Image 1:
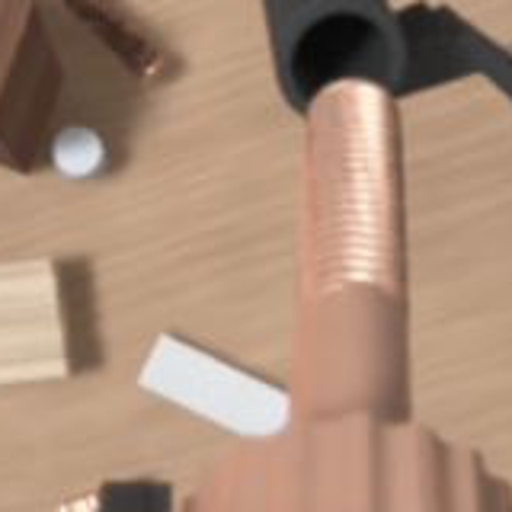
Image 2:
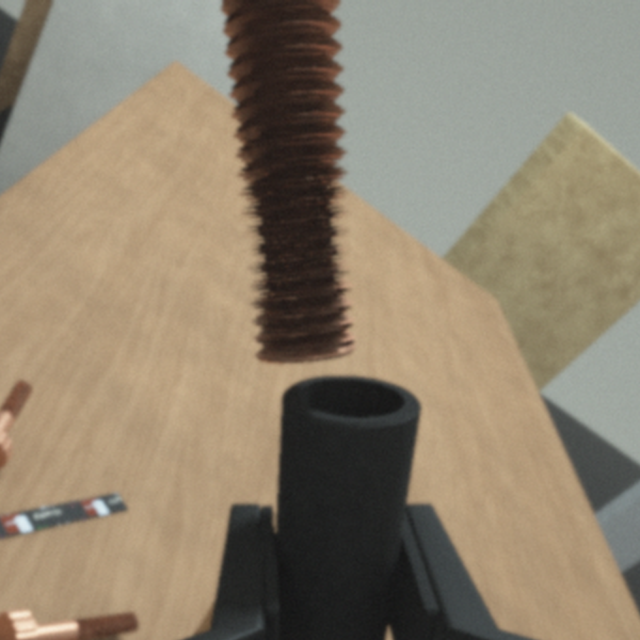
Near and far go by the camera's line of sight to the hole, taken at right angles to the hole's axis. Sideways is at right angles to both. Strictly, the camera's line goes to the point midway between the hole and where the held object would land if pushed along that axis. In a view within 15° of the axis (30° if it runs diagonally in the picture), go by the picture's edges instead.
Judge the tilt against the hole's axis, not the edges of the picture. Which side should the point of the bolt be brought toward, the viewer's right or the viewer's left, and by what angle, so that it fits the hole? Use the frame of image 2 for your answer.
The viewer's left, 8.2°

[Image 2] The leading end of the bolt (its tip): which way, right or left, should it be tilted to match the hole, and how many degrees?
Left, 8.2°

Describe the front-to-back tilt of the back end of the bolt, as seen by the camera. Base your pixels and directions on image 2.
Leaning away from the camera

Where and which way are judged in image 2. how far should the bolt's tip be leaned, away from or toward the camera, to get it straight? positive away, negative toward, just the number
+8.4°

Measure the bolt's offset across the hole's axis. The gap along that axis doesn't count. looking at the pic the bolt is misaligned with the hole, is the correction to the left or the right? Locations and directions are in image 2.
to the right

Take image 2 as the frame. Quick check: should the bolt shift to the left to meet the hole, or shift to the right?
It should shift to the right.

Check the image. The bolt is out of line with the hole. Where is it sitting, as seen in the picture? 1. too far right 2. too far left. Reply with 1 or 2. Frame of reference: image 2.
2
